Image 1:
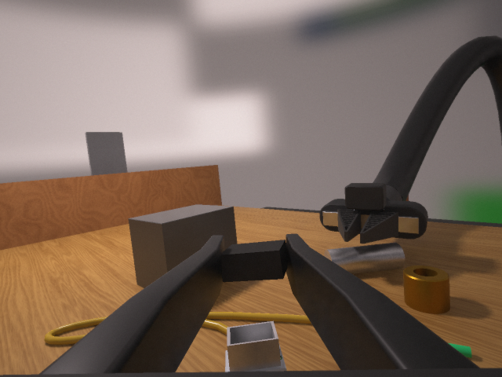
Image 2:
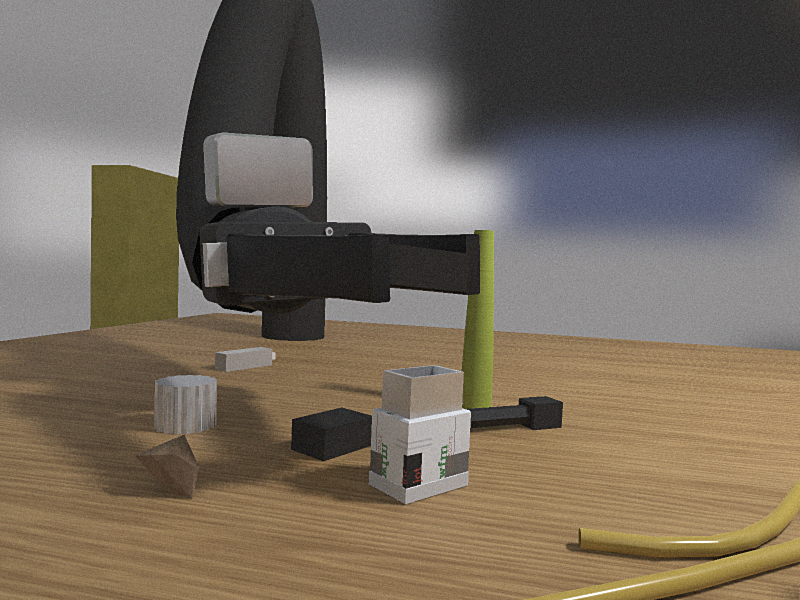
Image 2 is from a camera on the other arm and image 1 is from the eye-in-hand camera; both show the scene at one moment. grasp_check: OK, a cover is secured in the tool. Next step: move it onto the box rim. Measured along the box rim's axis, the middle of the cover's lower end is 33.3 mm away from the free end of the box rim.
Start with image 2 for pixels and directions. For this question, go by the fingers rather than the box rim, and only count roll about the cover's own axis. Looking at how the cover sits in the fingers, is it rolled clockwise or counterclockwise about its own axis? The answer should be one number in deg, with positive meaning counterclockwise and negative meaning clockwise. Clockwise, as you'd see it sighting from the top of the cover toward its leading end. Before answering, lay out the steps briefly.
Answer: Across its leading end, its midline runs from [375, 281] to [453, 289]
Square in the fingers, that would run from [379, 282] to [447, 288]
So it's rolled about 14° clockwise
So: -14
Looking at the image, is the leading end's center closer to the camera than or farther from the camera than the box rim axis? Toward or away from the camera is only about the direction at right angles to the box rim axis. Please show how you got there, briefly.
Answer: Image 2: leading end at [415, 285], box rim at [423, 371]
Image 1: leading end at [257, 273], box rim at [251, 332]
Let g be the gap along the axis, d the offset away from image 2's camera, and s the offset to the right in image 2
s ≈ -4.8 mm
In image 2 it looks 32.0 mm out along the axis: 0.98 g + 0.18 d = 32.0
In image 1 it looks 6.2 mm across the axis (right is positive): -0.64 d - 0.77 s = 6.2
Solving: g = 33.4 mm, d = -3.9 mm
So: closer
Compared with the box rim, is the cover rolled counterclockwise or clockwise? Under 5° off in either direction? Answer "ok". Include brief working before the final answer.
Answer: Across its leading end, its midline runs from [375, 281] to [453, 289]
Matched to the box rim, that would run from [381, 283] to [445, 288]
So it's rolled about 19° clockwise
So: clockwise
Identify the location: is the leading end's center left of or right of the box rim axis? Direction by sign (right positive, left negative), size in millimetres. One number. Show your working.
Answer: Leading end at [415, 285], box rim at [423, 371]
Gap along the axis ≈ 33.3 mm
Pushed straight on, it lands at [411, 372]
Its miss has a component of 12.4 px left
Scale that way ≈ 2.58 px/mm
Offset = 12.4 / 2.58 = 4.8 mm
So: -4.8
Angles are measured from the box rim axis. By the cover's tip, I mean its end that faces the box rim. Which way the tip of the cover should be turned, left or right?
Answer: It should be turned to the right.
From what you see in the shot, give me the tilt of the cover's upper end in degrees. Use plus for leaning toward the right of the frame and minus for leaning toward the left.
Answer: 5°
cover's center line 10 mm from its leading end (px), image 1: [254, 255]
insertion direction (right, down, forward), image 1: [0.09, 0.99, 0.09]
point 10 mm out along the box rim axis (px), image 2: [424, 345]
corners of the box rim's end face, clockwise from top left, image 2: [383, 370], [434, 365], [463, 371], [411, 378]
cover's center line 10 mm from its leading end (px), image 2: [418, 259]
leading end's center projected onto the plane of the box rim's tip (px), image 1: [262, 331]
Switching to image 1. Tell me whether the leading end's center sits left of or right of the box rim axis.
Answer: right
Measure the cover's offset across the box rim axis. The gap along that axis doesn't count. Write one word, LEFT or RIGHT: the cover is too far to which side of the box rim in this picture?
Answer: RIGHT
